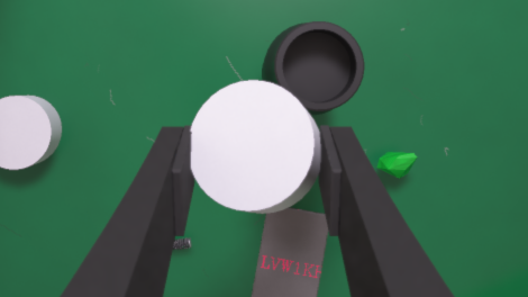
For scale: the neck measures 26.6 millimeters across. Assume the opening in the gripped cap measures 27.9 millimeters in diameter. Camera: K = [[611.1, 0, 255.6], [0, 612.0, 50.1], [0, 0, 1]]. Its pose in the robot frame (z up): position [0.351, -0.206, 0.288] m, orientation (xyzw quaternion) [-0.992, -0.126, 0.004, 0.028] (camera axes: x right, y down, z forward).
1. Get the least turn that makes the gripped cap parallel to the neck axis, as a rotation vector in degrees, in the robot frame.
[10, 17, 0]
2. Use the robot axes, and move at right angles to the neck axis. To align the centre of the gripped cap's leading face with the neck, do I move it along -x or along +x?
+x
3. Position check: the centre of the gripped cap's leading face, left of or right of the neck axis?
left
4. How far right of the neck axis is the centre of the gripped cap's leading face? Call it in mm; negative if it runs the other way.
-16.7
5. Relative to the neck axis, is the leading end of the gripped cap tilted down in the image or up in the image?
down
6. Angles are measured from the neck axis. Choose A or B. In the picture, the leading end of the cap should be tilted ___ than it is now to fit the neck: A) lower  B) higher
B
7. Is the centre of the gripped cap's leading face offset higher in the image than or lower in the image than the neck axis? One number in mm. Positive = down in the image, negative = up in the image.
23.8
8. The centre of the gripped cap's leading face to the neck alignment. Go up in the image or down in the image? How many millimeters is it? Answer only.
up, 23.8 mm
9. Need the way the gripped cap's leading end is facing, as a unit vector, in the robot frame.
[0.29, -0.17, -0.94]
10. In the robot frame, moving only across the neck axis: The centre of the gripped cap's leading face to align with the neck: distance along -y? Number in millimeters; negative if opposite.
-27.2
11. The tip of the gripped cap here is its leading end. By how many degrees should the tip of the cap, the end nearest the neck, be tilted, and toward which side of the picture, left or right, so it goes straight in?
14° to the left
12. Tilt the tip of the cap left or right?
Left
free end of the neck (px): (319, 65)
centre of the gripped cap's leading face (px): (263, 151)
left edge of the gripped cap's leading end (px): (207, 153)
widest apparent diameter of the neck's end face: 87 px
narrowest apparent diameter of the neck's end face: 86 px
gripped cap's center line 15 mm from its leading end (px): (249, 143)
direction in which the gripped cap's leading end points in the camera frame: [0.24, 0.29, 0.93]
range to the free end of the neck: 18.1 cm
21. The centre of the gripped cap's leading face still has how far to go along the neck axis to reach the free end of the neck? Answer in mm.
Hard to tell from nearly end-on: probably 2 to 21 mm. A side view would settle it.
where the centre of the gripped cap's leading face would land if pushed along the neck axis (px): (263, 147)
